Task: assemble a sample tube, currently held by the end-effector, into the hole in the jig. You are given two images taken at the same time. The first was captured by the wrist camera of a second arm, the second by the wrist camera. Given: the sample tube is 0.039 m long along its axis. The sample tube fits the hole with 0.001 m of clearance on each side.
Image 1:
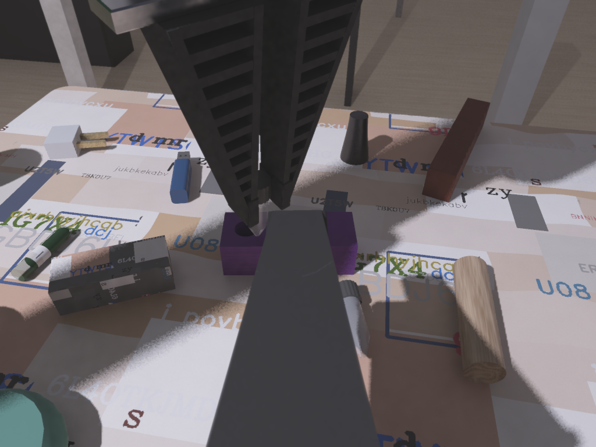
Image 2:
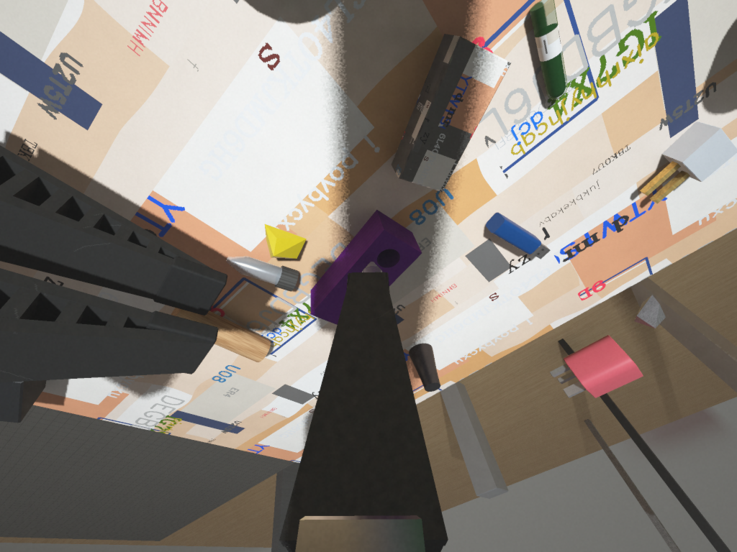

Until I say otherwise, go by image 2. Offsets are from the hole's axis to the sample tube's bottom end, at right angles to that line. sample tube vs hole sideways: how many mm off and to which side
9 mm, left

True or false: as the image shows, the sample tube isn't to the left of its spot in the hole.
False
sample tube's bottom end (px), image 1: (257, 234)
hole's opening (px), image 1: (246, 228)
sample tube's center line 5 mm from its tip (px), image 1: (257, 228)
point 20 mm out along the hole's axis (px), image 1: (243, 198)
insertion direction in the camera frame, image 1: [-0.01, 0.75, 0.66]
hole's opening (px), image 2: (388, 258)
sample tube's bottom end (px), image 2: (371, 263)
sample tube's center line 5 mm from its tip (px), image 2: (372, 269)
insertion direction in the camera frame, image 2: [-0.15, -0.64, 0.75]
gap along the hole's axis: 2 mm
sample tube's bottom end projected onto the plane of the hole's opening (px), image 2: (371, 260)
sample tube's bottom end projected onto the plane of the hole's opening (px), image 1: (257, 237)
